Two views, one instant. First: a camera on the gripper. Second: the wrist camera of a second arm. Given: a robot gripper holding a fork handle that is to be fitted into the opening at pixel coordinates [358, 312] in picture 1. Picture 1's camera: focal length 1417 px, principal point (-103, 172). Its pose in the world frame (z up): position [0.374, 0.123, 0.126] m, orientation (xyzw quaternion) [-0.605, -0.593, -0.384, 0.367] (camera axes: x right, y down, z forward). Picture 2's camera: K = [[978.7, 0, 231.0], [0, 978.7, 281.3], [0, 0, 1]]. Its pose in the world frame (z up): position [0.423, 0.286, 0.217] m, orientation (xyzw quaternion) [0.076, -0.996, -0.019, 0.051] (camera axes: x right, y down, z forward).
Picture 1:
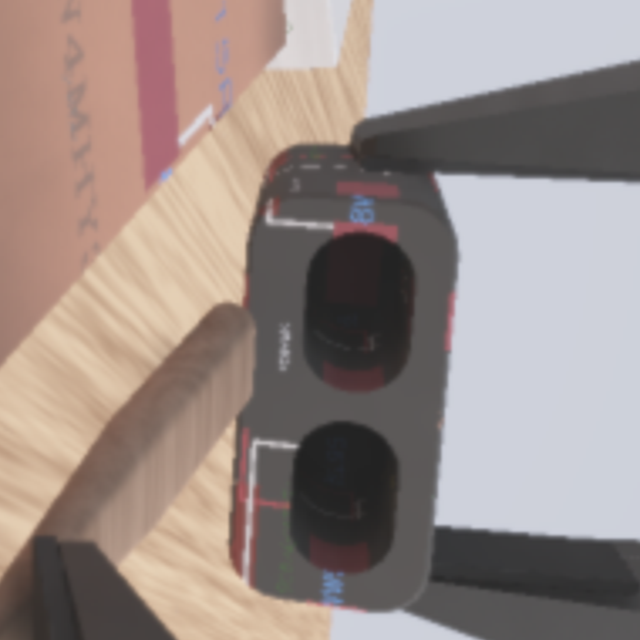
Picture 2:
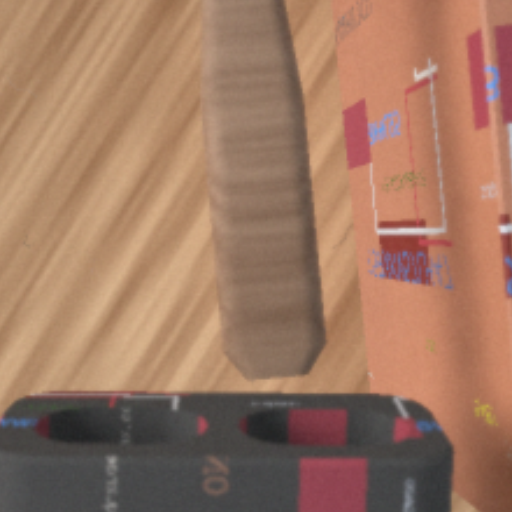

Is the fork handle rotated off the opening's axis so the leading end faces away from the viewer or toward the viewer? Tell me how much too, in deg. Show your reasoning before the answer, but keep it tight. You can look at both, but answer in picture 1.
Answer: Leading end at (238, 343)
50 mm back along its center line: (87, 529)
If it were straight, that would be at (203, 502)
The difference has a component of 51.4 px away from the viewer
At about 9.78 px/mm, that's 51.4 / 9.78 = 5.3 mm
Its back end leans asin(5.3 / 50) = 6° that way, so its leading end points toward the viewer
So: Toward, 6°

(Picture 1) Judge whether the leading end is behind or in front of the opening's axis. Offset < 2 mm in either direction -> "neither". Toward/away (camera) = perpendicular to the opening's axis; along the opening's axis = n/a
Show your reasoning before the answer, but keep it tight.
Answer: Picture 1: leading end at (238, 343), opening at (358, 312)
Picture 2: leading end at (277, 376), opening at (324, 426)
Let g be the gap along the axis, d the offset away from picture 1's camera, and s the offset to the right in picture 1
s ≈ -14.0 mm
In picture 1 it looks 3.6 mm out along the axis: 0.28 g + 0.95 d + 0.13 s = 3.6
In picture 2 it looks 6.3 mm out along the axis: 0.94 g - 0.03 d - 0.33 s = 6.3
Solving: g = 2.0 mm, d = 5.1 mm
So: Behind

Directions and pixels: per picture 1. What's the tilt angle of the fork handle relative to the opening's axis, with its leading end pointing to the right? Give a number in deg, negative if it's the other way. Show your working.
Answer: Leading end at (238, 343)
50 mm back along its center line: (87, 529)
If it were straight, that would be at (203, 502)
The difference has a component of 115.9 px to the left
At about 10.66 px/mm, that's 115.9 / 10.66 = 10.9 mm
Its back end leans asin(10.9 / 50) = 13° that way, so its leading end points to the right
So: 13
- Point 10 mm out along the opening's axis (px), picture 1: (359, 336)
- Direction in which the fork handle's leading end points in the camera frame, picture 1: [0.49, -0.26, 0.83]
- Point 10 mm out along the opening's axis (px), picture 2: (326, 346)
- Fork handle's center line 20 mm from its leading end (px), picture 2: (263, 230)
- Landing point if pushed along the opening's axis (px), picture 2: (277, 390)
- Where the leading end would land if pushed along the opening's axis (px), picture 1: (239, 338)

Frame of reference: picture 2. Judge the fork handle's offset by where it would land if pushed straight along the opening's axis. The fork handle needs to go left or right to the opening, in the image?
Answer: Right

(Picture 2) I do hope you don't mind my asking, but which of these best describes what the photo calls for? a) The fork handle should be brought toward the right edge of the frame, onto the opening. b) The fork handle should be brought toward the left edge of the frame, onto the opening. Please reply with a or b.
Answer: a

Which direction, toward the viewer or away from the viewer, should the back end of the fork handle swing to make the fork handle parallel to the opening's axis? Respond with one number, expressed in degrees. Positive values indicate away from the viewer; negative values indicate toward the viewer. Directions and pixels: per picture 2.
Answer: -12

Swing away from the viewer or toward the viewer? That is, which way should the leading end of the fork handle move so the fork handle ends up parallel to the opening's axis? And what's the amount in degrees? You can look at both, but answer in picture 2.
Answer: Away, 12°
